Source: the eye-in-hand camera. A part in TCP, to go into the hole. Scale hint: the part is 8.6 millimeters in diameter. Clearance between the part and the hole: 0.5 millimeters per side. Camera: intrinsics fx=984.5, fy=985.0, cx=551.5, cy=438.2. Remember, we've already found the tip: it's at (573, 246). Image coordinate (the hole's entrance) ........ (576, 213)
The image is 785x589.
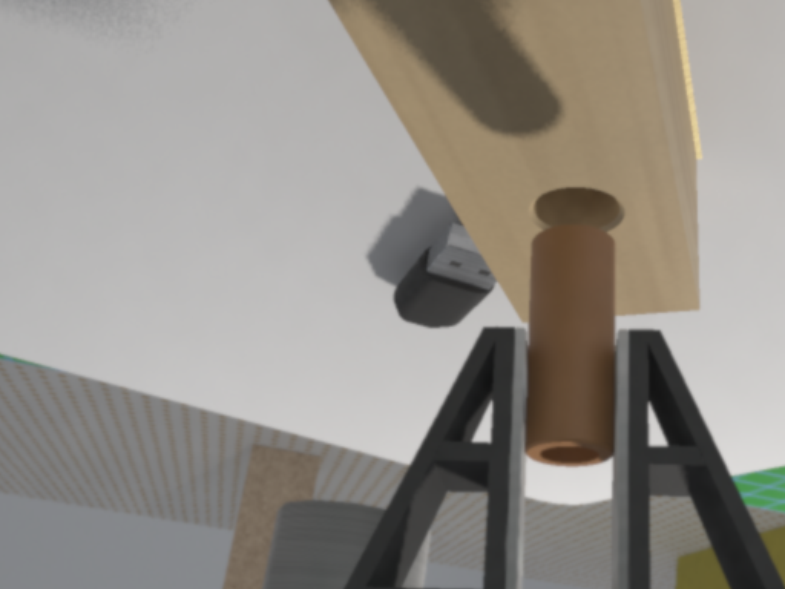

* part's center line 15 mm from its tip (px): (570, 383)
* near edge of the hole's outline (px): (577, 189)
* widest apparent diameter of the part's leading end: 84 px
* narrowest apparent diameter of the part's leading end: 41 px
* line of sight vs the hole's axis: 59°
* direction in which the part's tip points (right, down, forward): [0.02, -0.95, 0.31]
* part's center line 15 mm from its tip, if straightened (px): (570, 383)
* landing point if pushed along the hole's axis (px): (574, 178)
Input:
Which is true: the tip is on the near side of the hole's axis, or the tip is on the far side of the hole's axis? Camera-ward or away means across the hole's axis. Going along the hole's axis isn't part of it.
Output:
near side
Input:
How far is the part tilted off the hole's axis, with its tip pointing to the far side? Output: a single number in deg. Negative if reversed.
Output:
0
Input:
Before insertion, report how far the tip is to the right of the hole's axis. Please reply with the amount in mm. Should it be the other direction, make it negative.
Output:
-0.3
